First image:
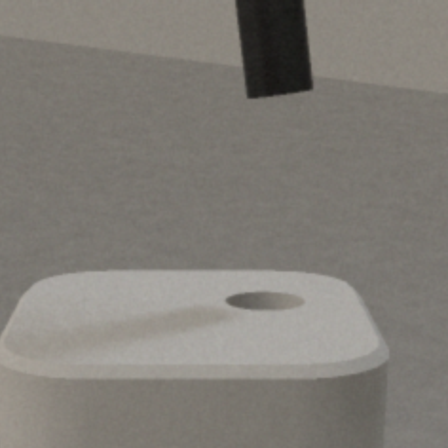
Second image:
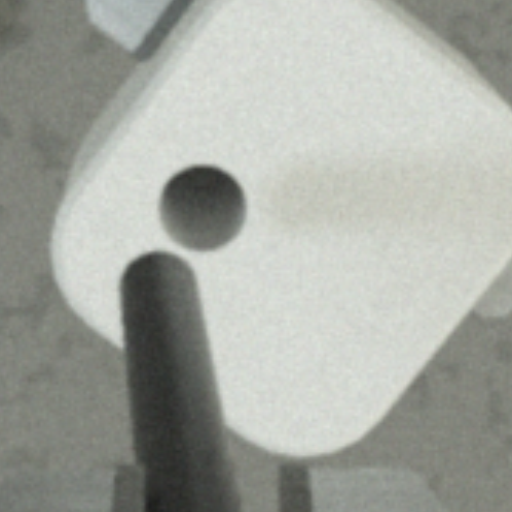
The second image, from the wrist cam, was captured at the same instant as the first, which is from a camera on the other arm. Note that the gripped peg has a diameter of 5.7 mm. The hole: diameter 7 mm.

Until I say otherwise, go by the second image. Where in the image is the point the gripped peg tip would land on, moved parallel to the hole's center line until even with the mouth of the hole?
[163, 236]
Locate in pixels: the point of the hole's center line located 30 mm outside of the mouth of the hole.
[201, 303]
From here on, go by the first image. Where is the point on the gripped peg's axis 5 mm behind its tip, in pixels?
[273, 32]
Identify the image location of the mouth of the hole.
[265, 300]
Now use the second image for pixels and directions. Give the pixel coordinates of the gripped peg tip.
[158, 288]
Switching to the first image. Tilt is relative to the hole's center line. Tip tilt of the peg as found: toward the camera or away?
As found, the tip is tilted 3° toward the camera.
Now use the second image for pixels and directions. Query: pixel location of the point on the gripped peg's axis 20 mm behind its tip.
[175, 406]
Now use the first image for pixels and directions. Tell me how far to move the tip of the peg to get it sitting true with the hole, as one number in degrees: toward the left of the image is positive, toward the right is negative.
8°
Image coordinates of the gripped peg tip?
[280, 94]
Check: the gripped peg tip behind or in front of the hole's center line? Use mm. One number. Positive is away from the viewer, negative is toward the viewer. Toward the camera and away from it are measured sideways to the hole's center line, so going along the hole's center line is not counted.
3.7
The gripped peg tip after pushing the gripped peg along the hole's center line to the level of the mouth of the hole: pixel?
[275, 291]
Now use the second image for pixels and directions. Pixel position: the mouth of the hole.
[202, 208]
